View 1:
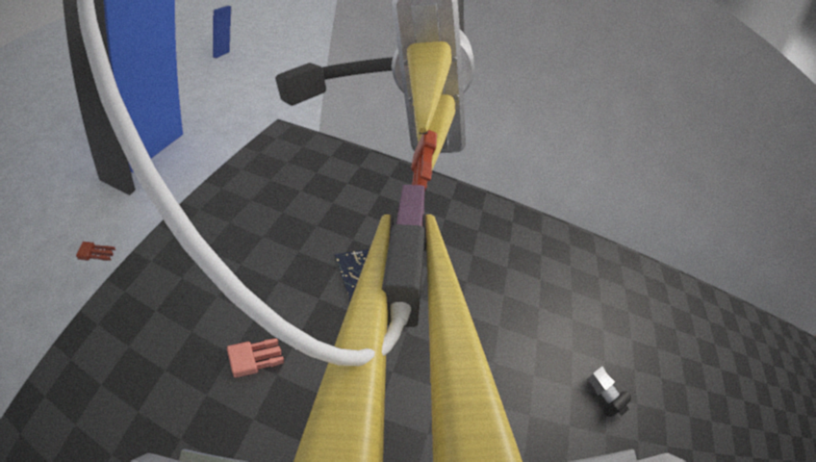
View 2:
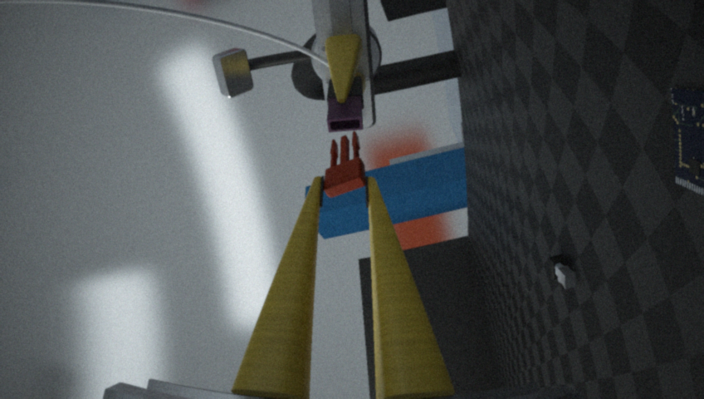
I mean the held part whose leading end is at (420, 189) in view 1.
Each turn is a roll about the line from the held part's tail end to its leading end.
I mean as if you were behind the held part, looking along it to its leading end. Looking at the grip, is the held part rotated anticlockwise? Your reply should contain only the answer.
Yes
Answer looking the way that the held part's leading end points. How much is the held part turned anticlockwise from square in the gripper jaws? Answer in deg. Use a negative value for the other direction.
+27
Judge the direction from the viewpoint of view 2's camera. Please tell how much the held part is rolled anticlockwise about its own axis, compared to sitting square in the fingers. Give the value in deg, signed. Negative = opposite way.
+27
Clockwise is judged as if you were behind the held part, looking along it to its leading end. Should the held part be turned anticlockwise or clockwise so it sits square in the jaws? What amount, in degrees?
Clockwise, 27°
